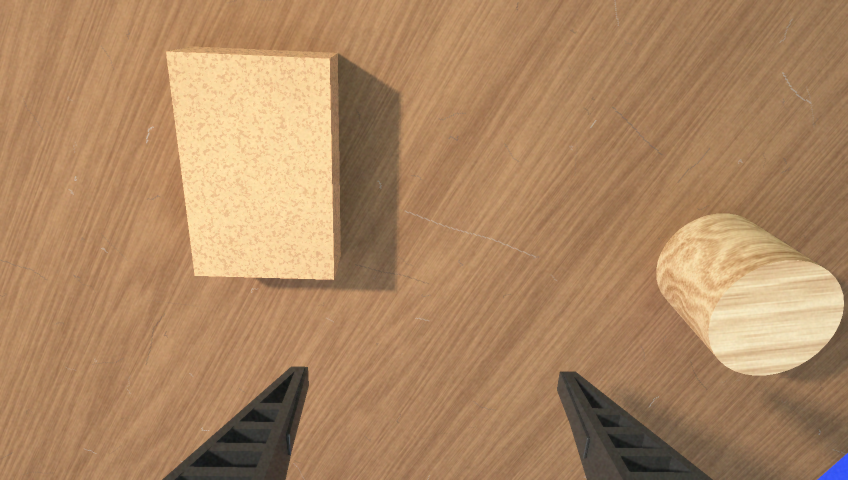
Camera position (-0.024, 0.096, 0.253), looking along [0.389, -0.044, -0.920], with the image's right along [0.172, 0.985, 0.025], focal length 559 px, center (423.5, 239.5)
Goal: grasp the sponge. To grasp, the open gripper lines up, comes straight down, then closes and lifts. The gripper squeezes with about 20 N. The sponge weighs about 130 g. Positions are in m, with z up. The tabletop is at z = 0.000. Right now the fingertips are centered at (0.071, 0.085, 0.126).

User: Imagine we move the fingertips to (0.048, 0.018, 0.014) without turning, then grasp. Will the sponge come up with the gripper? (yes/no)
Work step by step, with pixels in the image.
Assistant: Open fingertips: (190, 204) and (345, 208)
Their height above the table: 0.014 m
Way in: clear.
The fingers overlap it by 0.013 m from their tips.
Width at the pads: 0.061 m
Once gripped, the pads press on it head-on.
Weight: about 130 g
Center of mass: (264, 166), 0.018 m horizontally from the middle of where it's gripped
The pads can hold that.
Answer: yes
